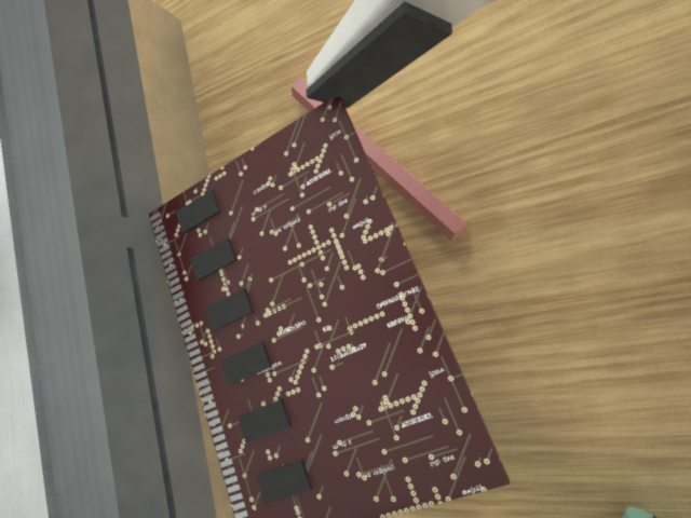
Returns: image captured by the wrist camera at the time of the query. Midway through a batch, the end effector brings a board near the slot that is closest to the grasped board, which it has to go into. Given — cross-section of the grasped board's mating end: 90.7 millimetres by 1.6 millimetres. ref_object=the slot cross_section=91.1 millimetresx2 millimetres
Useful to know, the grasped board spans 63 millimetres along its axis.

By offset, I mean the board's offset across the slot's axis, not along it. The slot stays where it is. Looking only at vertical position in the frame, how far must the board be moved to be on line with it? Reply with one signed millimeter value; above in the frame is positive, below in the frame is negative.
-12 mm
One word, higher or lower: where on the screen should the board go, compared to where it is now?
lower
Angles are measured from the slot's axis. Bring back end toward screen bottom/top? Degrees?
Toward screen bottom, 12°
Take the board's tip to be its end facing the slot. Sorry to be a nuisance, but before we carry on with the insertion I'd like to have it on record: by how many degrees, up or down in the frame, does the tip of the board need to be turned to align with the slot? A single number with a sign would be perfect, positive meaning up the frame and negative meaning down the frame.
+12°
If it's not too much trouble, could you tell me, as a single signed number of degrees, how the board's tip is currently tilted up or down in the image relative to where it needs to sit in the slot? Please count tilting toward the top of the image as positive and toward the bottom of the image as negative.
-12°
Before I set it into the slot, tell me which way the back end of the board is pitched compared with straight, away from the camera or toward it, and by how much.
Away from the camera by 3°
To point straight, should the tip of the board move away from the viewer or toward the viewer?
away
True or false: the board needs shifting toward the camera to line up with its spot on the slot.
True
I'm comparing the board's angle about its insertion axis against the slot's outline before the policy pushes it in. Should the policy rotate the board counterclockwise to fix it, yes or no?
Yes.
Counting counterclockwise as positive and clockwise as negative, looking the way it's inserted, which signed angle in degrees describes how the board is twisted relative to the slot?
-4°
